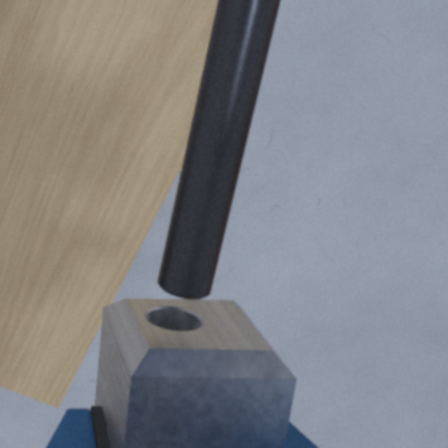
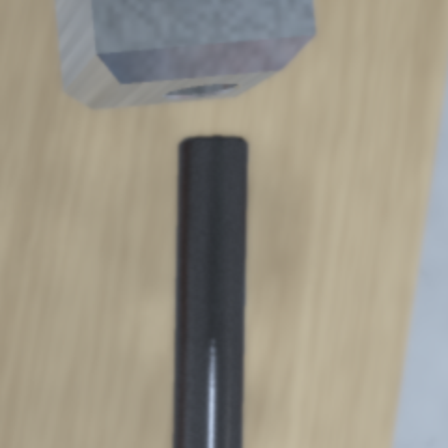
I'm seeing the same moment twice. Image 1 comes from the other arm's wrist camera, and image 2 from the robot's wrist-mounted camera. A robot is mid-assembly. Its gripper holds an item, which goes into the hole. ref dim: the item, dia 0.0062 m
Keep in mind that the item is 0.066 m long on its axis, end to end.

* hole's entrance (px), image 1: [174, 318]
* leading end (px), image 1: [182, 290]
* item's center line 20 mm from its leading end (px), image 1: [221, 122]
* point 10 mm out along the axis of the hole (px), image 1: [183, 241]
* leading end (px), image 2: [213, 138]
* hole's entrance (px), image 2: [201, 91]
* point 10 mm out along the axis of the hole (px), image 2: [211, 200]
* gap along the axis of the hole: 5 mm
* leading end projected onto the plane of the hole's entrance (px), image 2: [208, 87]
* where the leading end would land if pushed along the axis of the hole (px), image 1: [178, 325]
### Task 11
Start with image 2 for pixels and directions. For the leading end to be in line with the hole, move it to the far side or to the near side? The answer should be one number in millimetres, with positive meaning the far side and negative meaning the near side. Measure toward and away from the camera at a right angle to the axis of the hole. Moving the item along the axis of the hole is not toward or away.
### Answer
+2
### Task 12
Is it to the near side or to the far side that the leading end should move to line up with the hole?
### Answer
far side
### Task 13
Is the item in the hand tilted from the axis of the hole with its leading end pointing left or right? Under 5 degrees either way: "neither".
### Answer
right
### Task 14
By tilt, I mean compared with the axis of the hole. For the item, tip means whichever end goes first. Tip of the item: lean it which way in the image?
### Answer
Left
